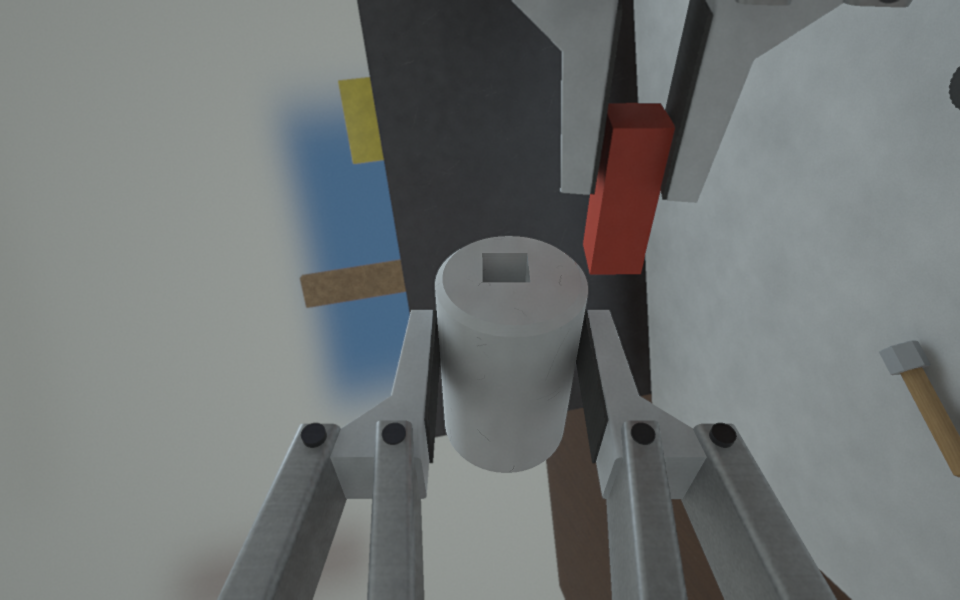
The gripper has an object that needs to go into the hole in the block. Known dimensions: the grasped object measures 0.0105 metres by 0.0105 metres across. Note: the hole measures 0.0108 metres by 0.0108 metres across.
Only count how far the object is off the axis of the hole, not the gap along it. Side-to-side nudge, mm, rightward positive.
-23 mm
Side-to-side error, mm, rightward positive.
23 mm
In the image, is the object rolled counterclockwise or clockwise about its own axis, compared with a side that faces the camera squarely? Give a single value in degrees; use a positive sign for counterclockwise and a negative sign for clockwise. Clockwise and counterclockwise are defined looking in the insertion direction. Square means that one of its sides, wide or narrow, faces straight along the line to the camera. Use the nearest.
+16.1
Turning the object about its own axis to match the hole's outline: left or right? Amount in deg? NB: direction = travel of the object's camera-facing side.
0.3° right
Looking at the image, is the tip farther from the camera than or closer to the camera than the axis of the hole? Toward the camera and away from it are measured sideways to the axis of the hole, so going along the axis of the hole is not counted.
closer
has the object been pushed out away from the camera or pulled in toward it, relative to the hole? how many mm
pulled in toward the camera, 2 mm
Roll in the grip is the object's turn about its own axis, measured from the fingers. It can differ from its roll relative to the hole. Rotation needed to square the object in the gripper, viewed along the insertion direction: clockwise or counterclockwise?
Clockwise
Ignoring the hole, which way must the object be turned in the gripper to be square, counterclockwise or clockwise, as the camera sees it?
It must be turned clockwise in the gripper.
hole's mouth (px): (505, 267)
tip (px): (610, 258)
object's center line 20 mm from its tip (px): (626, 175)
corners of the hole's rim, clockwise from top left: (482, 253), (527, 253), (530, 282), (482, 282)
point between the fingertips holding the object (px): (626, 173)
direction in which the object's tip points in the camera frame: [0.01, 0.74, 0.67]
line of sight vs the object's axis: 53.2°
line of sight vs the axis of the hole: 51.4°
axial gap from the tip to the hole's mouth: 7 mm
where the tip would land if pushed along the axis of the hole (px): (605, 283)
